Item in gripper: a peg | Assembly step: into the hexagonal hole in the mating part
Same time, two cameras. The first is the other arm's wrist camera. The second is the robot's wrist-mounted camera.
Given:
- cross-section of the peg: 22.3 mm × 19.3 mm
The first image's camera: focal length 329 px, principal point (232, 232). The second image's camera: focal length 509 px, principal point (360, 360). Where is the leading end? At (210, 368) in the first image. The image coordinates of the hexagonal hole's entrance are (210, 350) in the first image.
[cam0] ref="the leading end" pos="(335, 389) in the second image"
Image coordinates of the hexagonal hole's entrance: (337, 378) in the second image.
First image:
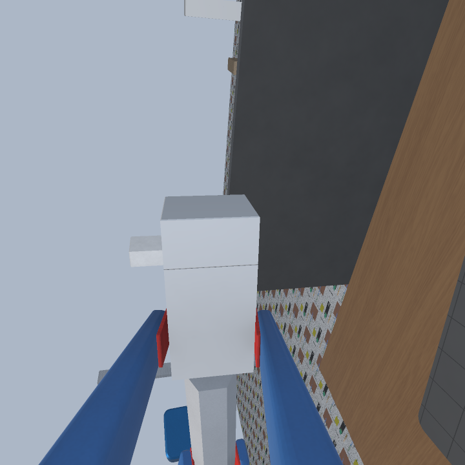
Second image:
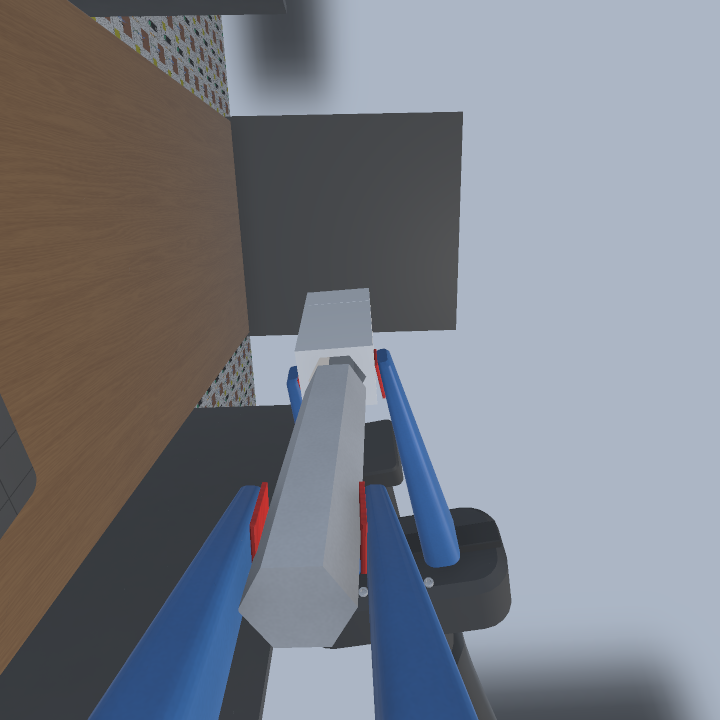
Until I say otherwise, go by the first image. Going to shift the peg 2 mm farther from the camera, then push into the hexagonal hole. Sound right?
Not yet. That move goes the wrong way. Swing the peg's rear end 8.4° closer to the camera, pivoting on its leading end. Move the peg 2 mm closer to the camera. Then push it straight in.
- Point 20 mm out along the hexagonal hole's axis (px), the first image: (211, 389)
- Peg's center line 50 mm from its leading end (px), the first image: (213, 436)
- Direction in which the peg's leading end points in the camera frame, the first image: [0.01, -0.87, -0.49]
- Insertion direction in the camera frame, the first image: [0.01, -0.93, -0.36]
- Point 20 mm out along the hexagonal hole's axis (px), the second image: (335, 408)
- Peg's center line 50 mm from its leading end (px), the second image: (322, 464)
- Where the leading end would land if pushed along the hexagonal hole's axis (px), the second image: (336, 373)
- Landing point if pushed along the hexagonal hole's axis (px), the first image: (210, 347)

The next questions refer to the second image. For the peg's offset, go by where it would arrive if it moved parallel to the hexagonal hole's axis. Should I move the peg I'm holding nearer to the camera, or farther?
I should move it farther.
